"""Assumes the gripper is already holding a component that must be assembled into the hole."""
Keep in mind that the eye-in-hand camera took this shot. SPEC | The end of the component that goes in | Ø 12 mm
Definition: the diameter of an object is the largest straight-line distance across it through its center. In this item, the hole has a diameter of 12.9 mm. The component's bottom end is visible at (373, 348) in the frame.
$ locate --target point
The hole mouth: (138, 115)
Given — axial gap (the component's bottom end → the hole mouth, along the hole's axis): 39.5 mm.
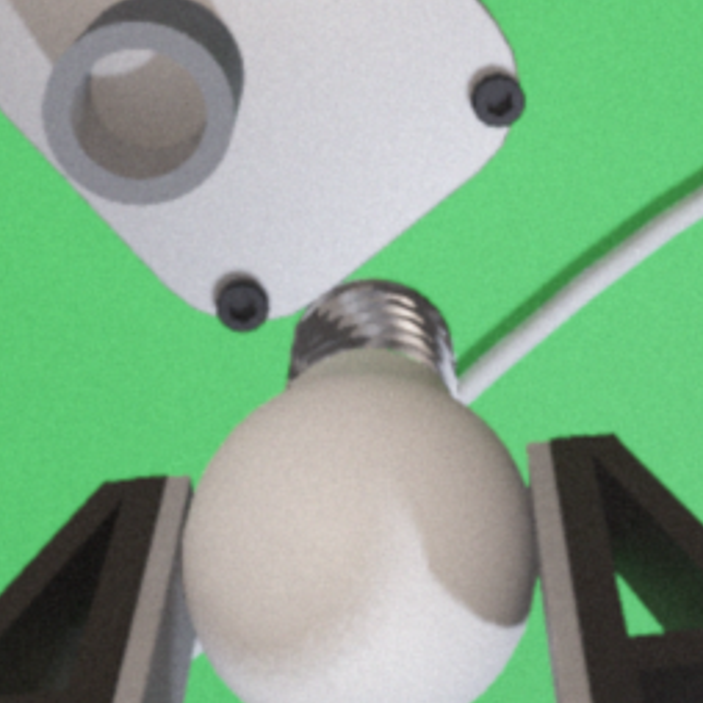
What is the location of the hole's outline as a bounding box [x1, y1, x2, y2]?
[70, 49, 206, 179]

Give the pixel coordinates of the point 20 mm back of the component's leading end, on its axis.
(365, 503)

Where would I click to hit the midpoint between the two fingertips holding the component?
(365, 504)

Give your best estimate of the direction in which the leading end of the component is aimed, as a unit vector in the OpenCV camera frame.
[-0.04, -0.29, 0.96]

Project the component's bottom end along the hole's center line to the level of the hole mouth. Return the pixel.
(360, 190)

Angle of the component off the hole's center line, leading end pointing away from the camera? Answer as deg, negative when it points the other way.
-4

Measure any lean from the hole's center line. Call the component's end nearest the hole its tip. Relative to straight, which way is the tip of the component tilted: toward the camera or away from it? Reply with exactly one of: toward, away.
toward

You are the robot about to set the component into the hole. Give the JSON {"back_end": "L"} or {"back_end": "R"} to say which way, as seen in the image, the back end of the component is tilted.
{"back_end": "L"}

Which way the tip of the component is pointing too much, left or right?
It points too much to the right.

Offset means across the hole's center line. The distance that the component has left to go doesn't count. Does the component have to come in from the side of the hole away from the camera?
Yes

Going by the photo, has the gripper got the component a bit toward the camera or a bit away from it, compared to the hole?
A bit away from the camera, 4 mm.

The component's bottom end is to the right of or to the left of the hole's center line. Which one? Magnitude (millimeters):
22 mm right
